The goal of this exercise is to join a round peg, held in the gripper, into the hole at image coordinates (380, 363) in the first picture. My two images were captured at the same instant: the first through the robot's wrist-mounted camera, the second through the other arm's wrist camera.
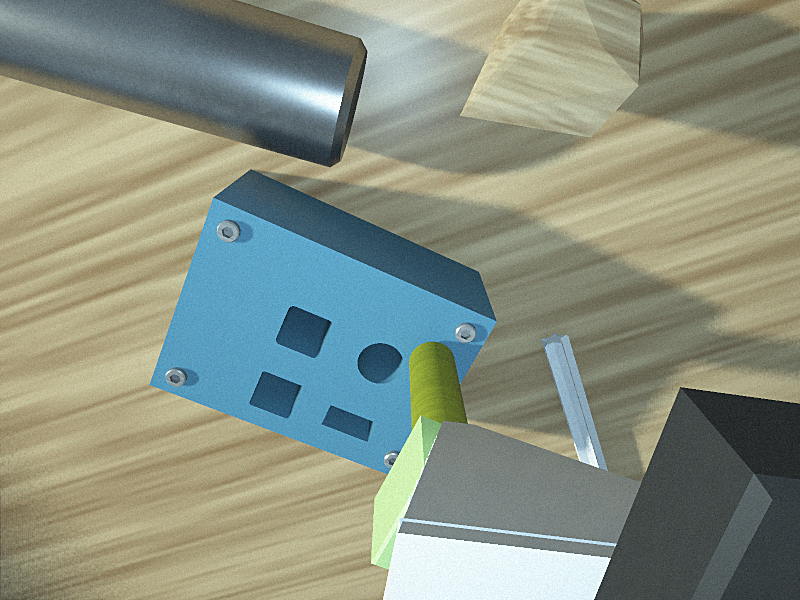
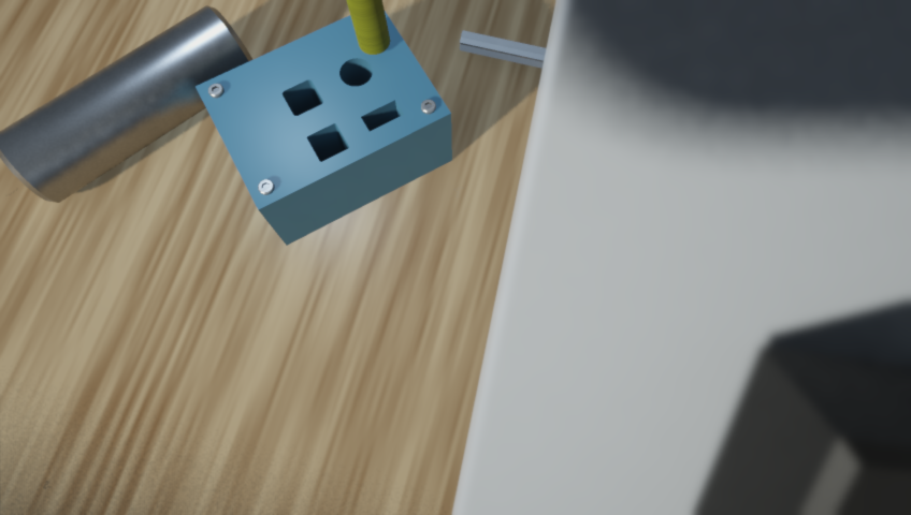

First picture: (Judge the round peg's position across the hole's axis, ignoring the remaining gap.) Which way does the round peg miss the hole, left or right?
right
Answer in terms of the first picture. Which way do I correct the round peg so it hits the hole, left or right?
left
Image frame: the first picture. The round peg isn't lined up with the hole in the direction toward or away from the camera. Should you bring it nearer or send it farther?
Farther
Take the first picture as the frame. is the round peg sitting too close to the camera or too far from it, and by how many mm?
too close to the camera, 1.1 mm
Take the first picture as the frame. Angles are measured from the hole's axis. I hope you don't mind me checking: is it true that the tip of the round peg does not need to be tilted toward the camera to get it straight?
No
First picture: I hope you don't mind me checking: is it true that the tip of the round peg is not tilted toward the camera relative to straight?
Yes
